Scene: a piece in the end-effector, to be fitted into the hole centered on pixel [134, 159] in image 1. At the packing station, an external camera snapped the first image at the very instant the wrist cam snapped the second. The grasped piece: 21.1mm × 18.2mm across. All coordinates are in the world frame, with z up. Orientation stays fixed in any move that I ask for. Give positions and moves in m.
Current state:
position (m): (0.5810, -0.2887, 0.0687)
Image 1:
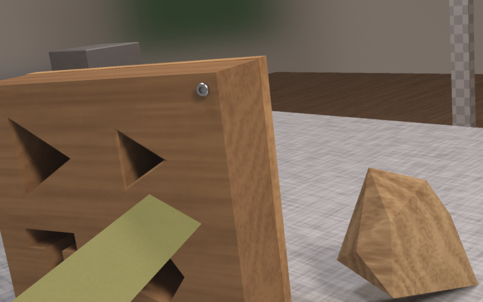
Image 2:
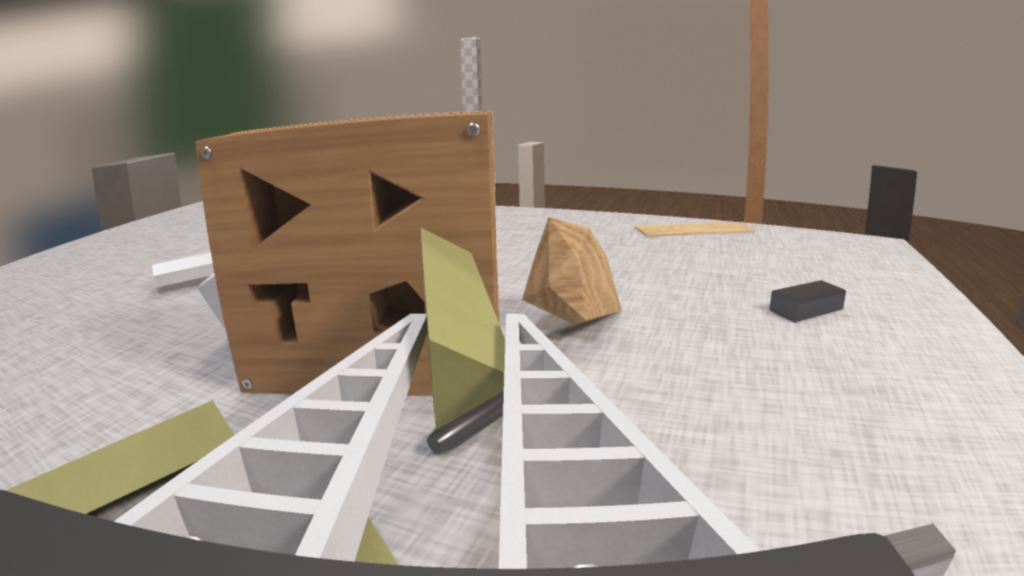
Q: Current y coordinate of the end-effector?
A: -0.2887 m
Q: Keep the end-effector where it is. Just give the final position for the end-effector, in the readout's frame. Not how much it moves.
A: (0.5810, -0.2887, 0.0687)
